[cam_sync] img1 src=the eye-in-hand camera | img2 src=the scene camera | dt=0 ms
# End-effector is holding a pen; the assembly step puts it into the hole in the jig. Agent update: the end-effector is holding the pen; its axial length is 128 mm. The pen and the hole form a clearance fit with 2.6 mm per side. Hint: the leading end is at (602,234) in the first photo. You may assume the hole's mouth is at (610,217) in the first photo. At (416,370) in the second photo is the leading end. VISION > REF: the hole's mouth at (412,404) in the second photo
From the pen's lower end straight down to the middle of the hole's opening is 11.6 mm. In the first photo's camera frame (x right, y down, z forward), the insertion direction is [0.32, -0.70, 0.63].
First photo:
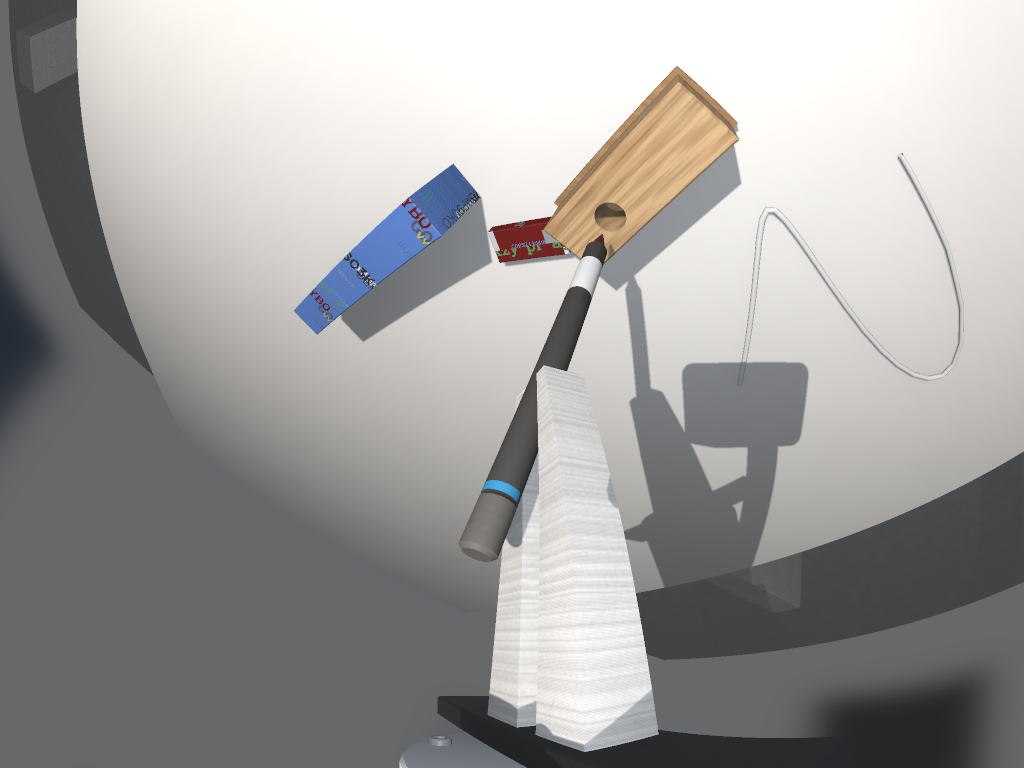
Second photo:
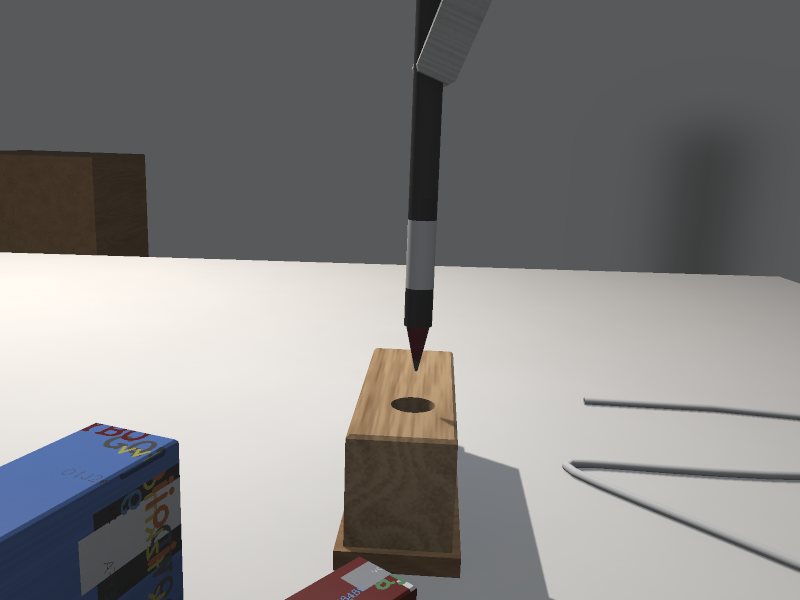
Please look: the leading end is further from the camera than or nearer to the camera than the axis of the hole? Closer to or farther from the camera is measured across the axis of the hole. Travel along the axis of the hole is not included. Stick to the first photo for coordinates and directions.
Further
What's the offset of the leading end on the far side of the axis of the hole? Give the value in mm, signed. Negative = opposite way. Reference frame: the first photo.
3
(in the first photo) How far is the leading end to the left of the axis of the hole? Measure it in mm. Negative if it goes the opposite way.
1
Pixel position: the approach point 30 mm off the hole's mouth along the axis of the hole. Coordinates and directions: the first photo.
(597,251)
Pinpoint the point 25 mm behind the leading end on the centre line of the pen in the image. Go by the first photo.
(590,266)
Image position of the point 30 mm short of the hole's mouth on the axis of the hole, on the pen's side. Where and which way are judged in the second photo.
(416,306)
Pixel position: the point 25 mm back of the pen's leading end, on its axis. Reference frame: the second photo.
(419,286)
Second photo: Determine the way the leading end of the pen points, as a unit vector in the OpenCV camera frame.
[-0.04, 0.98, 0.21]
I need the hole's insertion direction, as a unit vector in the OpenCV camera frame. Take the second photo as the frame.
[-0.04, 0.98, 0.21]
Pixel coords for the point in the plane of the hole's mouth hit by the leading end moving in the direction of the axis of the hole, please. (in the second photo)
(414,408)
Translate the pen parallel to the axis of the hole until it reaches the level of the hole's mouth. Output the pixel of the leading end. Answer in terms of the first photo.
(606,222)
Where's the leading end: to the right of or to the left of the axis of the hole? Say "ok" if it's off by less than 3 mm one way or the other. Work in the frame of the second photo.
ok
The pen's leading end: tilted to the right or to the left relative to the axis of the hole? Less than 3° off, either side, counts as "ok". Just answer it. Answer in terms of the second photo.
ok
